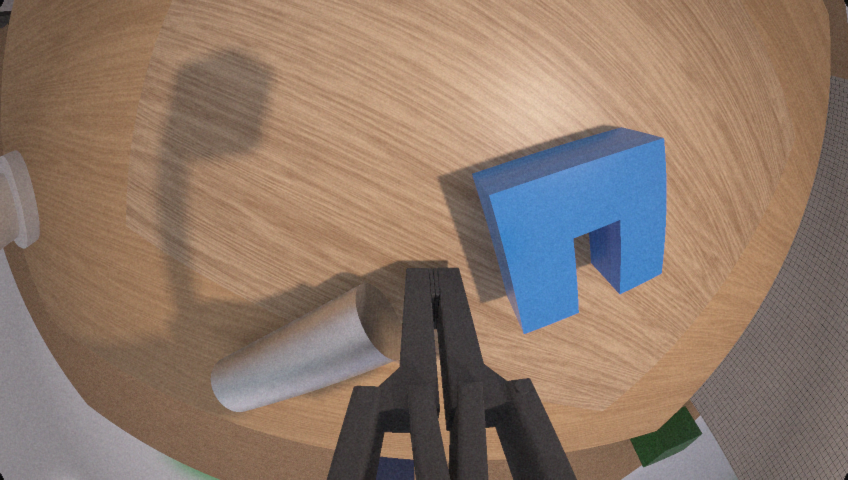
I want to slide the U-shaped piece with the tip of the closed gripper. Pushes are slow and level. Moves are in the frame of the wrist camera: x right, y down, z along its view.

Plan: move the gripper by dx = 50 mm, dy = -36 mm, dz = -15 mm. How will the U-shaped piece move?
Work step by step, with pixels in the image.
The push goes from [431, 286] to [557, 200].
In the image, it goes mostly right.
The center of mass is at [580, 221]. Projected to the push's height, it's at [572, 214].
The push's line passes above the center of mass.
Pushing right, above the center of mass, turns it clockwise.
Answer: It slides, and turns clockwise by about 20° (seen from above).

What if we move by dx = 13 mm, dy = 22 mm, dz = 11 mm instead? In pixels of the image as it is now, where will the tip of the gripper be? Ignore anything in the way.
[457, 329]
